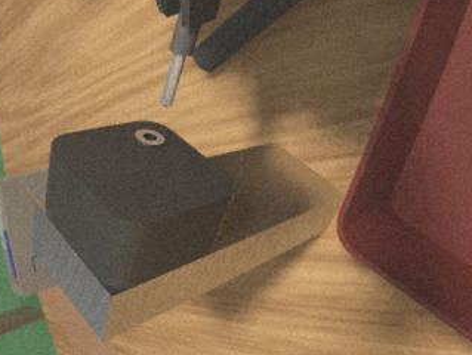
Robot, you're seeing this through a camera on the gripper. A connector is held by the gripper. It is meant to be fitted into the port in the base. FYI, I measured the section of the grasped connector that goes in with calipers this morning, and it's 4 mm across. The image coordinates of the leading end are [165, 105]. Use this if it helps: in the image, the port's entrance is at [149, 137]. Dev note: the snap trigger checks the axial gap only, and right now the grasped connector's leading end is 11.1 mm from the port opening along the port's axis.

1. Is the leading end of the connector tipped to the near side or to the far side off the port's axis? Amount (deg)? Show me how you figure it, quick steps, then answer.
Leading end at [165, 105]
20 mm back along its center line: [182, 45]
If it were straight, that would be at [182, 45]
The difference has a component of 0.0 px to the far side
At about 0.96 px/mm, that's 0.0 / 0.96 = 0.0 mm
Its tail end leans asin(0.0 / 20) = 0° that way
=> 0°
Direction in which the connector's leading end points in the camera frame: [-0.29, 0.75, 0.59]
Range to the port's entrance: 15.1 cm
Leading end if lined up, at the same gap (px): [157, 106]
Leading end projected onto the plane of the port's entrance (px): [157, 135]
